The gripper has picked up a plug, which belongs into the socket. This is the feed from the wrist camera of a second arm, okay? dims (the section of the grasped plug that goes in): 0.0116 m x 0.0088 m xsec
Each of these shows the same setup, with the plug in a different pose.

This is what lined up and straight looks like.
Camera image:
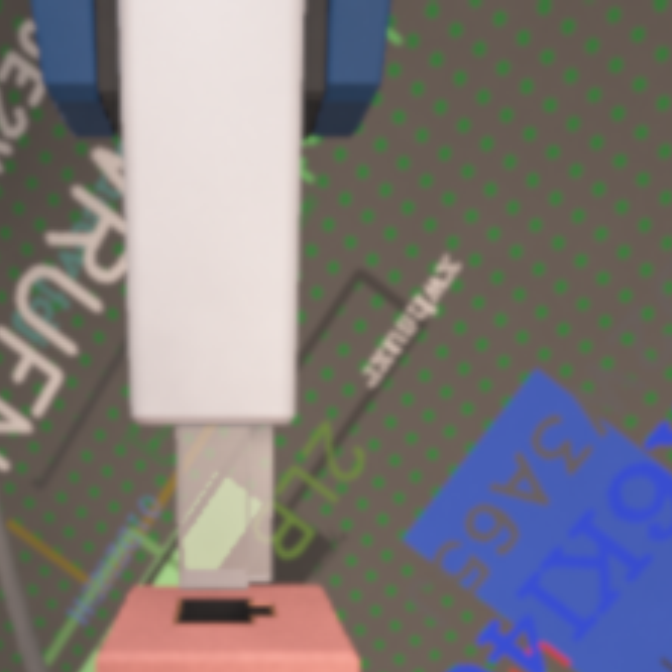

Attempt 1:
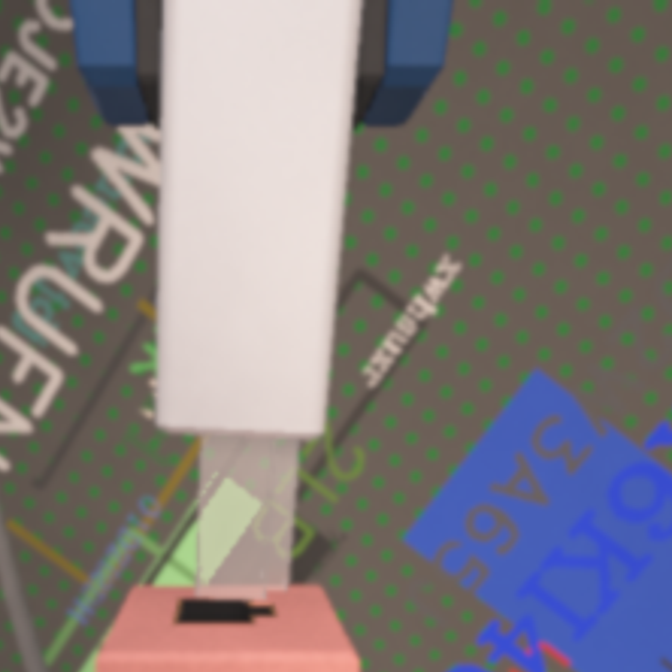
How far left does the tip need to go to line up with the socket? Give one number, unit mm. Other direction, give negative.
2
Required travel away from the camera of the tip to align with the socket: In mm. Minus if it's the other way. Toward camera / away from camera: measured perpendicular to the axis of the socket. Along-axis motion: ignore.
2
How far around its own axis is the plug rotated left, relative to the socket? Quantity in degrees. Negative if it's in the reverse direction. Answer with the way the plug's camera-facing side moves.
0.0
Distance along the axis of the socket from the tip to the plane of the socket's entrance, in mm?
3 mm

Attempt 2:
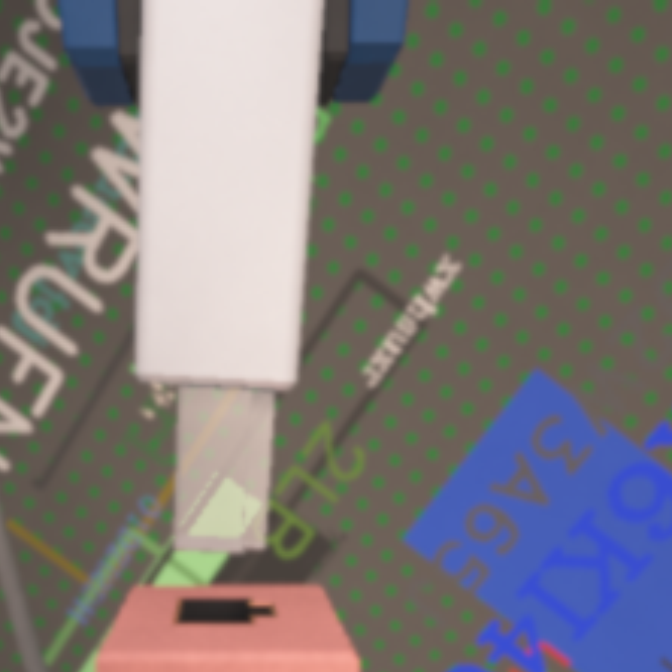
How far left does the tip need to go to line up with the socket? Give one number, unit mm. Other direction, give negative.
-1
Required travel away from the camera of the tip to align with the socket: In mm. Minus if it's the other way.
-2
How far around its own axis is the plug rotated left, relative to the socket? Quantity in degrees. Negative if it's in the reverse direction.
0.0
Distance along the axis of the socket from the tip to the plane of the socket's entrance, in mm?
6 mm

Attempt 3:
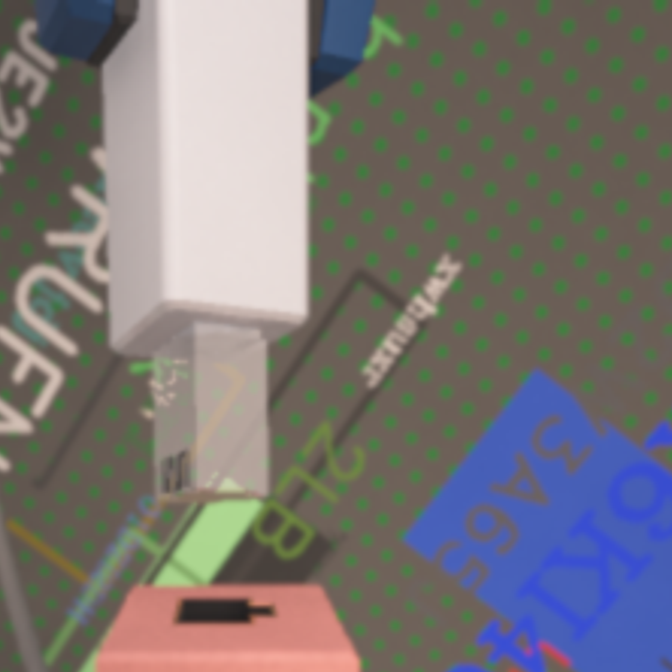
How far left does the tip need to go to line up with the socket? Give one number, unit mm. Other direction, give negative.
-1
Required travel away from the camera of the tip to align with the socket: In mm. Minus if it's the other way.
-2
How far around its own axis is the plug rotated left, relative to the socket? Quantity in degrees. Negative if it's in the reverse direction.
-23.5
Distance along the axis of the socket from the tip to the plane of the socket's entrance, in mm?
11 mm

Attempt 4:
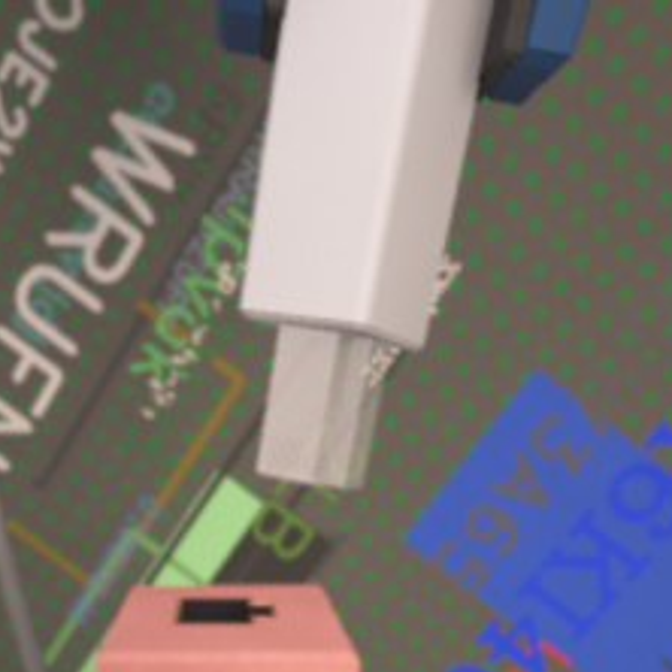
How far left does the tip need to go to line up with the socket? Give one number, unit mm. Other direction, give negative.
10
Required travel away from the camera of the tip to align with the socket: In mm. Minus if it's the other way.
-13
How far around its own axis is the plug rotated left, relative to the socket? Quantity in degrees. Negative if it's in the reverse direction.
30.5
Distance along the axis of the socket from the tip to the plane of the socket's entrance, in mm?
12 mm

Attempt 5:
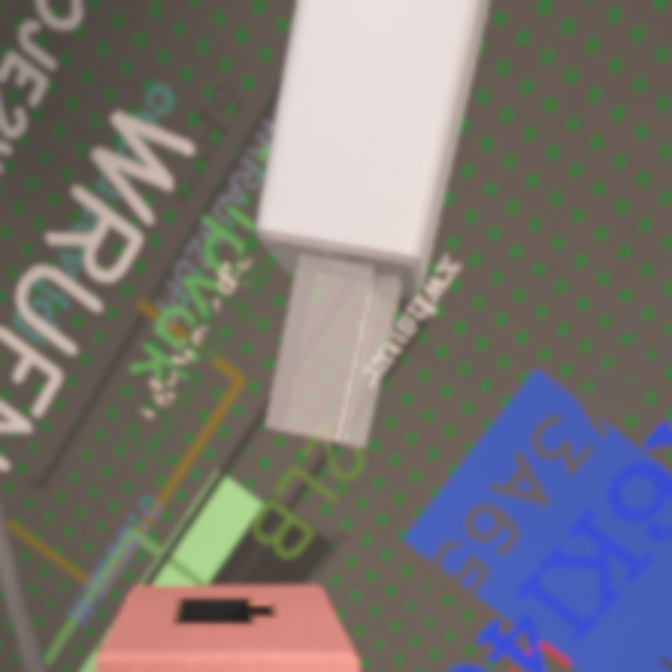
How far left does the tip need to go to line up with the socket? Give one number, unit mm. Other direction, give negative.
9
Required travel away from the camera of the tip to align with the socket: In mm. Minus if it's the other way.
-2
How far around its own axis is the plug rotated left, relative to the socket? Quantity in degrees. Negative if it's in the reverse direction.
12.0
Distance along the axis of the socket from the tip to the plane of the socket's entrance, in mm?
17 mm

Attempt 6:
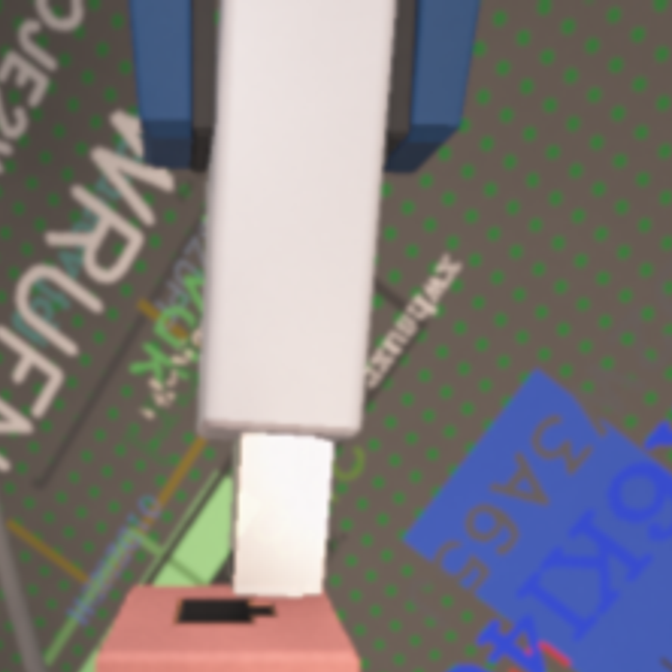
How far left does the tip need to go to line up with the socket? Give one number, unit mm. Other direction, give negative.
5
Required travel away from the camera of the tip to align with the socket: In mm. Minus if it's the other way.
-1
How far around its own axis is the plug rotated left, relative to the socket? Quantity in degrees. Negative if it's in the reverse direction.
-3.6
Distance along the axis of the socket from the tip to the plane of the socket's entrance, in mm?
2 mm

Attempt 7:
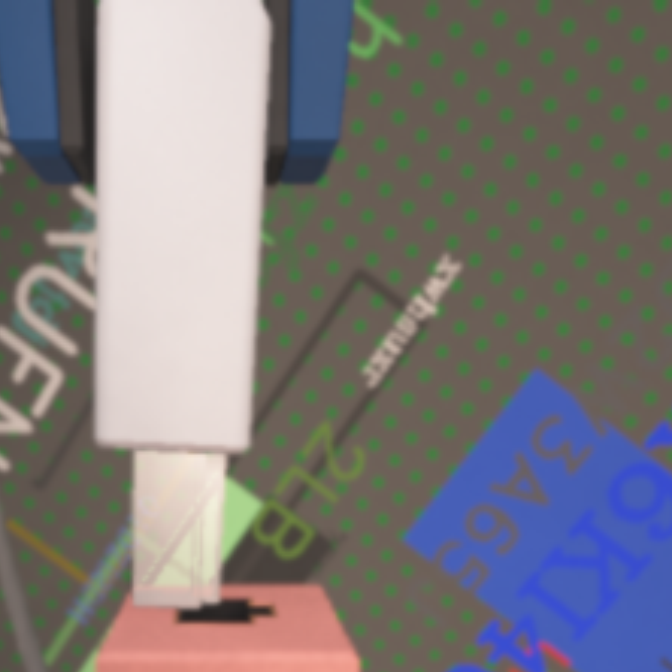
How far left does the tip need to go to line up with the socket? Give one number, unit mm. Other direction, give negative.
-5
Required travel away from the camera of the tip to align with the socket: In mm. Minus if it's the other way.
-3
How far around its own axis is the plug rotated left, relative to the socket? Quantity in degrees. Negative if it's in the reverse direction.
-6.9
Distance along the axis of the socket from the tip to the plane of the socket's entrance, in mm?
1 mm
